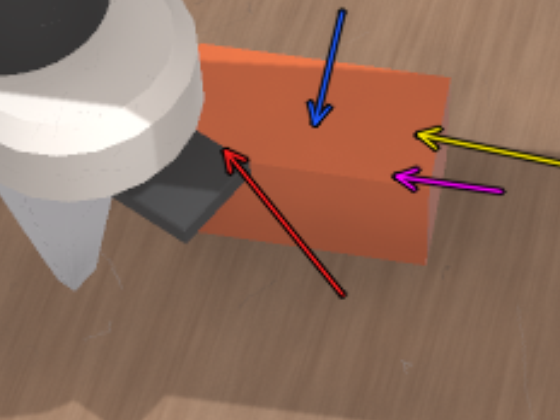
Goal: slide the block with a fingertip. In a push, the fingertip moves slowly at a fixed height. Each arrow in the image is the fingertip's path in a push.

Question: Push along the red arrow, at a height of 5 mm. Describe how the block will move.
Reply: It slides, and turns clockwise by about 35° (seen from above).
